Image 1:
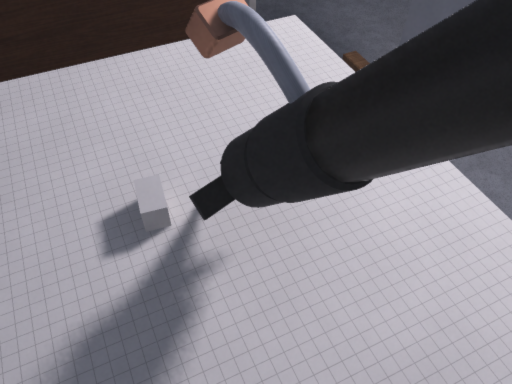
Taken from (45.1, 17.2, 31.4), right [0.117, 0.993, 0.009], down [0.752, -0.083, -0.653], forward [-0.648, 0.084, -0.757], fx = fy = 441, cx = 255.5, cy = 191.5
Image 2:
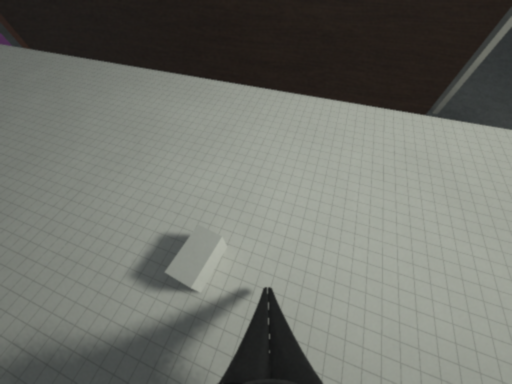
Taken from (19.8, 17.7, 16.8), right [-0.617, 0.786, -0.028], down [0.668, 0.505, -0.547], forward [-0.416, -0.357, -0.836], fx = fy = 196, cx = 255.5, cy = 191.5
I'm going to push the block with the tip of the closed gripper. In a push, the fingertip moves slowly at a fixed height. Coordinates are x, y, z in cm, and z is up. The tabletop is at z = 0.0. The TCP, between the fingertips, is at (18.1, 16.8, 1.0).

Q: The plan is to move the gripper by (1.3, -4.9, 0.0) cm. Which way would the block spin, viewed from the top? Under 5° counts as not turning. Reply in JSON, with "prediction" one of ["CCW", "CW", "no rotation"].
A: {"prediction": "no rotation"}

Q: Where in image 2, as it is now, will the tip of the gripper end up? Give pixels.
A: (207, 261)

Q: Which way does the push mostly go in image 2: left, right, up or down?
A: left

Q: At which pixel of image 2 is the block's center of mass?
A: (199, 258)

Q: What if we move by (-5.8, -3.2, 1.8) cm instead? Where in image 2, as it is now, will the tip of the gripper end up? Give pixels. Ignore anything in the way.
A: (279, 198)

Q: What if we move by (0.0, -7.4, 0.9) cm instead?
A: (195, 226)

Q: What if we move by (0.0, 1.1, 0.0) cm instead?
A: (280, 300)

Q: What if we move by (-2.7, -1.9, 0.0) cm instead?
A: (268, 244)
